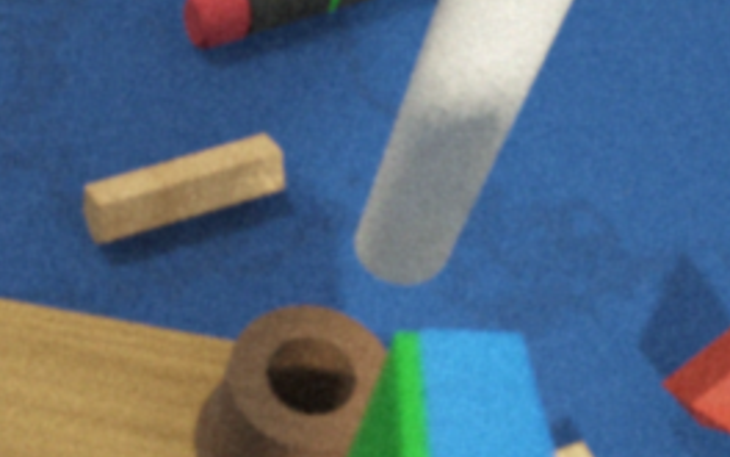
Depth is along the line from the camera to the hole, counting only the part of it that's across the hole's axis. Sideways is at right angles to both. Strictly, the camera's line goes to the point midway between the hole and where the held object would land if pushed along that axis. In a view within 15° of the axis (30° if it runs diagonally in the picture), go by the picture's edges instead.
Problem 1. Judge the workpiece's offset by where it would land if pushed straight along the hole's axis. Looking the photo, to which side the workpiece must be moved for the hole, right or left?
Left
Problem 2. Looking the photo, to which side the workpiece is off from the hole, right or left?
Right
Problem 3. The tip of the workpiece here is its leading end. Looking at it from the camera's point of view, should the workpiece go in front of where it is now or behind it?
front
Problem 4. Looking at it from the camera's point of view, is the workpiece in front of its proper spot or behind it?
behind
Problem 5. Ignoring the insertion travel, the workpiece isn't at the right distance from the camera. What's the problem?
It's too far from the camera.
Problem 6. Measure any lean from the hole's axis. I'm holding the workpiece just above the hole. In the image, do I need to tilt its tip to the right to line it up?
No
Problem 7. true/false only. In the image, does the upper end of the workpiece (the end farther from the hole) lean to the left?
true
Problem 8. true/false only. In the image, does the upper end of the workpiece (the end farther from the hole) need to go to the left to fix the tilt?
false
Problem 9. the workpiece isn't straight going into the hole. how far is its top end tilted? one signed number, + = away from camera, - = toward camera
-2°
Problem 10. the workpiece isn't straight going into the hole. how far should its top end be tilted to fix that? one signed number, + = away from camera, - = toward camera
+2°
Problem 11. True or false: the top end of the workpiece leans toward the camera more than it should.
True
